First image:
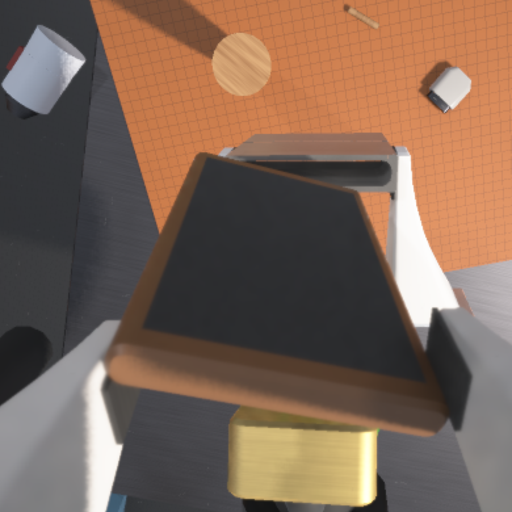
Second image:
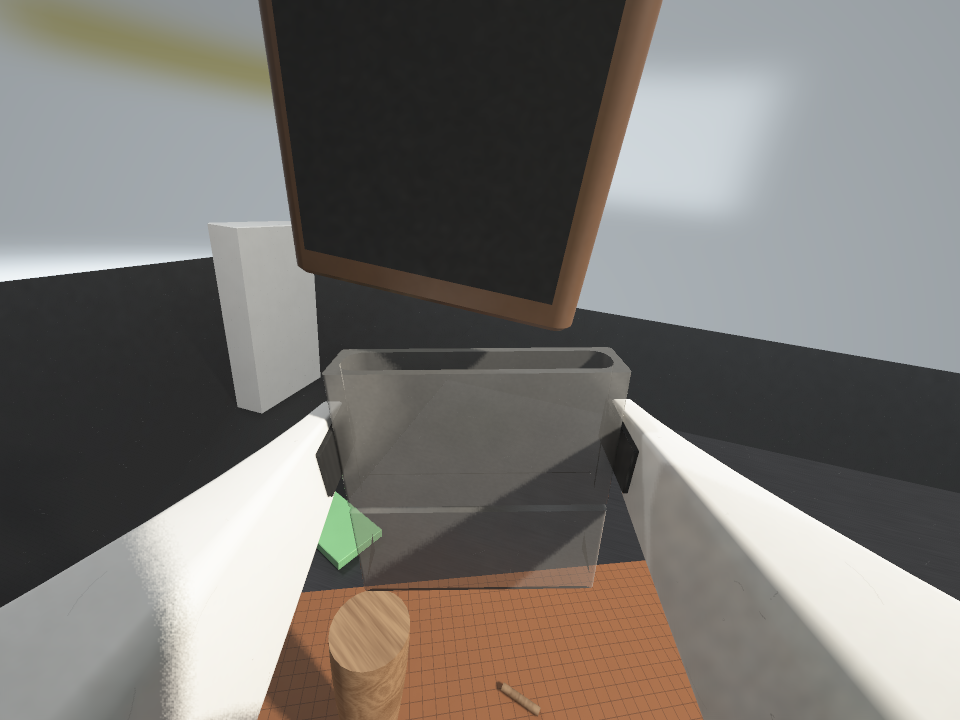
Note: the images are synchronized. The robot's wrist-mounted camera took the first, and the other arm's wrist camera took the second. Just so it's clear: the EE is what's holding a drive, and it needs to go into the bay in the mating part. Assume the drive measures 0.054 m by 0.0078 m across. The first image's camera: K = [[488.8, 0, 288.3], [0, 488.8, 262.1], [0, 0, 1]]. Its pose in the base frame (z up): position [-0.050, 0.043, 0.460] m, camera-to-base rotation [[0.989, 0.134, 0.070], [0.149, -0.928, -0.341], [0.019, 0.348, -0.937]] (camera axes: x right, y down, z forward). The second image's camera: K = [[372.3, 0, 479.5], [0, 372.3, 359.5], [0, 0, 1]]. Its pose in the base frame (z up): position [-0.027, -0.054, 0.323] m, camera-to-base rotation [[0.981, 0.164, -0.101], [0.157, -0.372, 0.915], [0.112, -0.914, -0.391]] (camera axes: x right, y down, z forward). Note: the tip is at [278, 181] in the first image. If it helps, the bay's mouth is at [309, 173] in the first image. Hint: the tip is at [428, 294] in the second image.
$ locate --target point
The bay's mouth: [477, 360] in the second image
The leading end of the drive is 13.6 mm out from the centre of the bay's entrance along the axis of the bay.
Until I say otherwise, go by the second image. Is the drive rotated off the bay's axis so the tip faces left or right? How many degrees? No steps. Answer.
6.4° left
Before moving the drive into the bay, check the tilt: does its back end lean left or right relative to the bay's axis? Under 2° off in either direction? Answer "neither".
Right
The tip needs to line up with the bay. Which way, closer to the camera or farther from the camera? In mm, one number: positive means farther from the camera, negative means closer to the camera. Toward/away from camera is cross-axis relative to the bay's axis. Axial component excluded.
-0.7
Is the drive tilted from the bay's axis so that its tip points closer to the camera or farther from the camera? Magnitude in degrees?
8.8° farther
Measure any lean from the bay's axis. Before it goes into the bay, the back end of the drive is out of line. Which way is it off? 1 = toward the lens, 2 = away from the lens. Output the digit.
1
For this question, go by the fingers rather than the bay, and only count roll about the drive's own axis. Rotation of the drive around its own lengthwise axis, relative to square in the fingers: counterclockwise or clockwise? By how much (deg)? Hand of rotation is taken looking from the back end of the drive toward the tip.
16.7° clockwise
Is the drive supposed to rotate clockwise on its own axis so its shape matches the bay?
No
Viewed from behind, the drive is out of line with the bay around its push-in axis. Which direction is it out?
Clockwise
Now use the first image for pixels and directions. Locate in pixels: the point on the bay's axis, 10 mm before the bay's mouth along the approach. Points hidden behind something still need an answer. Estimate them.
[307, 179]
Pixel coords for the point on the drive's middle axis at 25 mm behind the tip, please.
[279, 213]
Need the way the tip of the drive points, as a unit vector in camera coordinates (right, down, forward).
[-0.03, -0.49, 0.87]
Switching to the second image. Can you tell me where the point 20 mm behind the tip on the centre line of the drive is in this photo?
[433, 178]
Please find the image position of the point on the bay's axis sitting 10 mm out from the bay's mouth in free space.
[476, 312]
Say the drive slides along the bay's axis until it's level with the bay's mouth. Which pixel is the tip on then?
[432, 360]
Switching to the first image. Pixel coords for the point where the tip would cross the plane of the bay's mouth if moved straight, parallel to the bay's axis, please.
[283, 173]
